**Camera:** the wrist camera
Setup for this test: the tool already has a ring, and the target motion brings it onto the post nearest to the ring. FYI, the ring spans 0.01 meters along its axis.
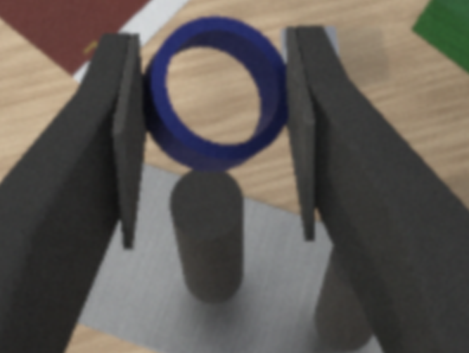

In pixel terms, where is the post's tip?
[206, 202]

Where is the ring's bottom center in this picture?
[207, 101]

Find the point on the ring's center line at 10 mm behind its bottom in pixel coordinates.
[223, 85]

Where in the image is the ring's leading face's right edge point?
[272, 100]

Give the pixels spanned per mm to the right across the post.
4.2

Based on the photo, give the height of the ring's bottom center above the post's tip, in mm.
45 mm

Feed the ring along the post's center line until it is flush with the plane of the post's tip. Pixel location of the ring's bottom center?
[213, 180]

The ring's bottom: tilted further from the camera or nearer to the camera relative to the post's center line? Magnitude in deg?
Further, 9°

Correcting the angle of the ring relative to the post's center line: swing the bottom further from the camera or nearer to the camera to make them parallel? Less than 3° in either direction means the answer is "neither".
Nearer

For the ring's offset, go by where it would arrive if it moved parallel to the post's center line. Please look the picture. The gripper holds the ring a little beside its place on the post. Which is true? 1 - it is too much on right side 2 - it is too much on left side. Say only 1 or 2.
1

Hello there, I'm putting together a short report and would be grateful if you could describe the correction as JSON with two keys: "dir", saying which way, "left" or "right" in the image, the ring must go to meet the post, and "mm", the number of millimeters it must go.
{"dir": "left", "mm": 2}

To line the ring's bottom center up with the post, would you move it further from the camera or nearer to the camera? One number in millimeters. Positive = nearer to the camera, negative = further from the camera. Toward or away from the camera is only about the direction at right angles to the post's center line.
+5

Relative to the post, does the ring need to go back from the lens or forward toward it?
Forward toward the lens, 5 mm.

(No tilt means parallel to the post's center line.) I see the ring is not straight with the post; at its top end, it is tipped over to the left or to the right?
It is tipped to the right.

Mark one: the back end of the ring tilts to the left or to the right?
right

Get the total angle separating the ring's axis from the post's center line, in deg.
21°
